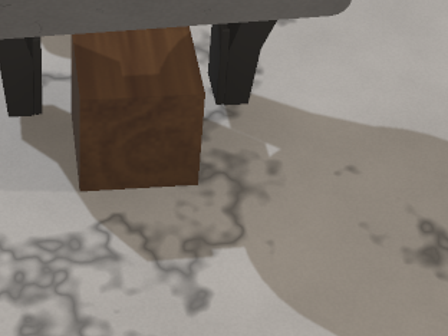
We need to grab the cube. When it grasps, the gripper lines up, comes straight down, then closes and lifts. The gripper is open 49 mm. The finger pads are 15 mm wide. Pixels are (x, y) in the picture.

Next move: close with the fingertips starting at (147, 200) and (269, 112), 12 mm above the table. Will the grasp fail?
Yes
